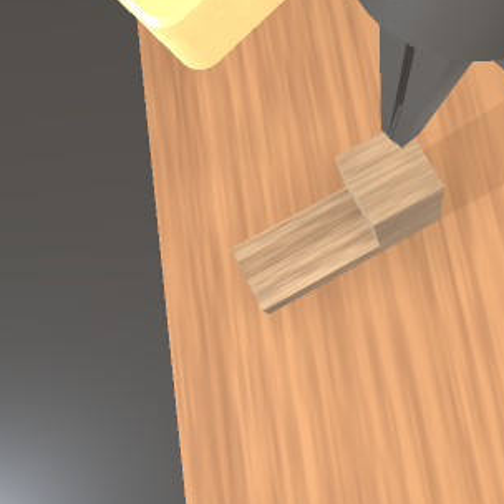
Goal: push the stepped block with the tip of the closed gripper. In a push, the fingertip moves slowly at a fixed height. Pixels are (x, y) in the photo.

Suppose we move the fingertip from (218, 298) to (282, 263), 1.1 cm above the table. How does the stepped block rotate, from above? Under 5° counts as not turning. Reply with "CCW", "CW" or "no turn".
no turn
